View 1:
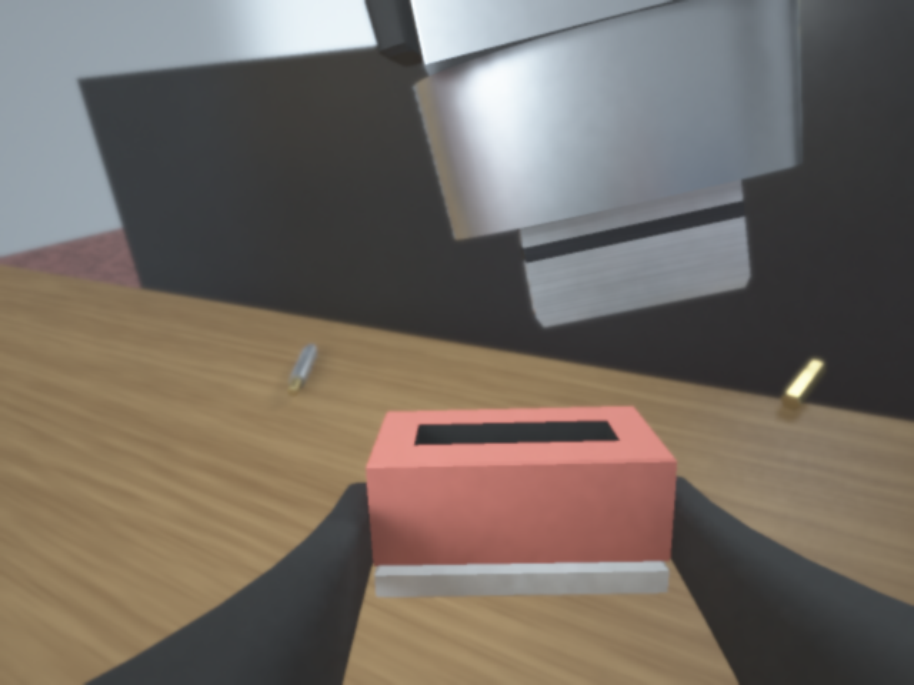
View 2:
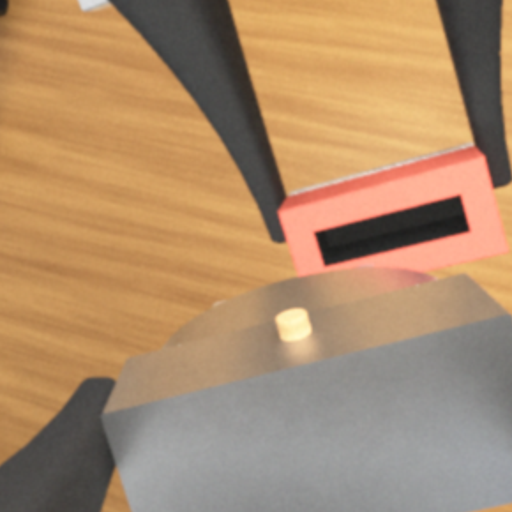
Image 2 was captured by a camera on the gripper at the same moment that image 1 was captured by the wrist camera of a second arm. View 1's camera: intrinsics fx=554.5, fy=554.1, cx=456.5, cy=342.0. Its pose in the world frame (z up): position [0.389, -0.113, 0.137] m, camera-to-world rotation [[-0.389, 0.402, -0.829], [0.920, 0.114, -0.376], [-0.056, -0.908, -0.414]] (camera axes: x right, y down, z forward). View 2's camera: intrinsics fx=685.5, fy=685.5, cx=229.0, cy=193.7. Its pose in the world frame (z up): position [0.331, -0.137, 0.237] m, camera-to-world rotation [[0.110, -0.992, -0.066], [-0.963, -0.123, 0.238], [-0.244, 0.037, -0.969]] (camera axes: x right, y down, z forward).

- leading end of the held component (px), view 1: (636, 303)
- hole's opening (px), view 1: (514, 432)
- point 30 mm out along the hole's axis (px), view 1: (513, 245)
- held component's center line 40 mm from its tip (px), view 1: (596, 32)
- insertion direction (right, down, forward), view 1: [0.03, 0.97, 0.25]
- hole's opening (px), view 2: (390, 231)
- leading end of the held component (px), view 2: (296, 301)
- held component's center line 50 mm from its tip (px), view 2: (321, 431)
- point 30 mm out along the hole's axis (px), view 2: (391, 277)
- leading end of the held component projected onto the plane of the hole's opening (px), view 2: (307, 269)
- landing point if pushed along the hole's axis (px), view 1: (630, 420)
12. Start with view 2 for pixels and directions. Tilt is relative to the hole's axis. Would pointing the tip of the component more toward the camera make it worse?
No
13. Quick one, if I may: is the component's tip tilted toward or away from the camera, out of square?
Away
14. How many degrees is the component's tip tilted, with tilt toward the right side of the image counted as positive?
-10°
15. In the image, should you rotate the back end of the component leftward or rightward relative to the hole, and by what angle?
Leftward, 10°
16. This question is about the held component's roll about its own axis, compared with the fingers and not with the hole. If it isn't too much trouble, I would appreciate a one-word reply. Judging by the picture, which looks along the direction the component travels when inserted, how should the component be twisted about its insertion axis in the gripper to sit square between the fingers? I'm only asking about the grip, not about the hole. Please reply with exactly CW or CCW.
CW
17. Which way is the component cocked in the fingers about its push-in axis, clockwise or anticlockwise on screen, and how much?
anticlockwise, 13°
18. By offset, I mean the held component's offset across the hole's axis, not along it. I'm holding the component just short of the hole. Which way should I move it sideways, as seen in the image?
Right.
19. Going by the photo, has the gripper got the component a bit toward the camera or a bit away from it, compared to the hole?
A bit away from the camera, 12 mm.
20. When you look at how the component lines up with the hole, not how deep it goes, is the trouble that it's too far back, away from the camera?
Yes
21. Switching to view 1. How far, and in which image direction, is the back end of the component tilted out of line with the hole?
11° to the left
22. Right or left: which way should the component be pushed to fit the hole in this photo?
It should be pushed to the left.
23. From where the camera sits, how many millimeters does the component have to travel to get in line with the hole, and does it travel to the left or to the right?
19 mm, to the left
